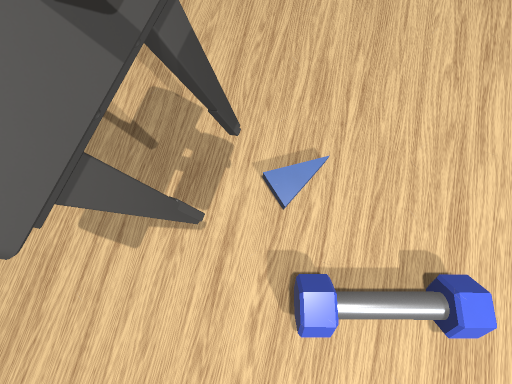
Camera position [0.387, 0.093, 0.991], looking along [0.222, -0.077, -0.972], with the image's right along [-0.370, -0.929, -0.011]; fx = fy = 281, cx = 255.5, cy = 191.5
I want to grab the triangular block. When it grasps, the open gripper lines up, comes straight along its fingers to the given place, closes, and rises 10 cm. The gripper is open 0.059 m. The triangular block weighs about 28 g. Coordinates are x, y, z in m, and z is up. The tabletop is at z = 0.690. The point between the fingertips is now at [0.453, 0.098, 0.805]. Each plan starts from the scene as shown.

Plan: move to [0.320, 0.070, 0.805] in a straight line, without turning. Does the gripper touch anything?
No

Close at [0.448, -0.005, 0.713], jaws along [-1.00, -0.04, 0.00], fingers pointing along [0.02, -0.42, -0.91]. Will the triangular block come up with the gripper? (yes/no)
no

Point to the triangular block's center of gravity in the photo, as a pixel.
[291, 180]

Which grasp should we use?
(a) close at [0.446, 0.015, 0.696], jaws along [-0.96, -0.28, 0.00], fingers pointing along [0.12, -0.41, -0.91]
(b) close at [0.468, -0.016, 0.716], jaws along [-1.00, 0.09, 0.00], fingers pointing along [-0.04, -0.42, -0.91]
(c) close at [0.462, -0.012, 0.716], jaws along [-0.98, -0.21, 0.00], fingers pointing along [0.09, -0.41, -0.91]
(a)

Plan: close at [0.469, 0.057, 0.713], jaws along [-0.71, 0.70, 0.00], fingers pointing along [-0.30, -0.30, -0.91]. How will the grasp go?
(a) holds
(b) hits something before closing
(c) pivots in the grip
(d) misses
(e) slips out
d

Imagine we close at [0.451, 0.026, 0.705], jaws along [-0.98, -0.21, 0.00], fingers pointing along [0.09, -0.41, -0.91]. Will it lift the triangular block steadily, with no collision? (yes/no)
yes

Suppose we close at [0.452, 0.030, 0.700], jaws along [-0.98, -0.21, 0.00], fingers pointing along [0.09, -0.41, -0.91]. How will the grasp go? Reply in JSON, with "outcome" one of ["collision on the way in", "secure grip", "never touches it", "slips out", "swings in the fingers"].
{"outcome": "secure grip"}

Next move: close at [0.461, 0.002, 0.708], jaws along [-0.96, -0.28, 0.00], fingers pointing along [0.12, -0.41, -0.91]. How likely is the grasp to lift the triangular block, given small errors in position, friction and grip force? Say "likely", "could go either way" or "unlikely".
likely

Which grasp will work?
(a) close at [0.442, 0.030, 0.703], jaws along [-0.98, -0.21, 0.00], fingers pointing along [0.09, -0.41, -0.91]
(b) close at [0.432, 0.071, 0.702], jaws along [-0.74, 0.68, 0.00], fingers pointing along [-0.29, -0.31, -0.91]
(a)

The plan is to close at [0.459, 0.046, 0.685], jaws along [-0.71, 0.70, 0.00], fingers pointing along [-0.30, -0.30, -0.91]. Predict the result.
A finger hits the table on the way in.
